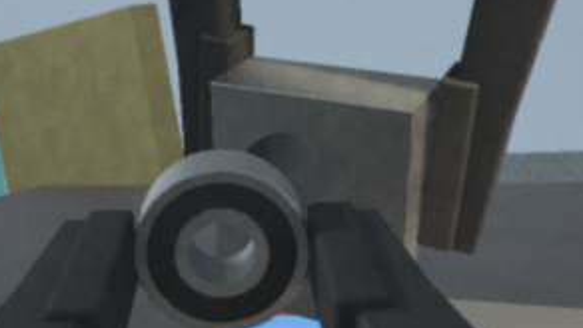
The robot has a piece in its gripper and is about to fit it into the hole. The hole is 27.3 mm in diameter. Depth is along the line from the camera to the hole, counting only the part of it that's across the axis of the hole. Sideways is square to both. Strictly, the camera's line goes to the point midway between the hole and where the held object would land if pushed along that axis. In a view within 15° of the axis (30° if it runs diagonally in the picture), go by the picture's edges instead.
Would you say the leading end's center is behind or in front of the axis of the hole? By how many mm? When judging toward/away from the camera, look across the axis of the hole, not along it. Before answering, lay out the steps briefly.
Leading end at [222, 228], hole at [297, 198]
Gap along the axis ≈ 31.8 mm
Pushed straight in, it lands at [298, 156]
Its miss has a component of 30.8 px toward the viewer
Scale that way ≈ 4.36 px/mm
Offset = 30.8 / 4.36 = 7.1 mm
=> 7.1 mm in front

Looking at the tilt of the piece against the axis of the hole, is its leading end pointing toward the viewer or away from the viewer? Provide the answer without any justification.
away

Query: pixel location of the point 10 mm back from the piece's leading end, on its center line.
[221, 252]

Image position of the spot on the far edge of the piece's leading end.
[175, 289]

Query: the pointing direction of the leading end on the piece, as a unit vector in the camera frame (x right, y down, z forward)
[-0.02, -0.30, 0.95]
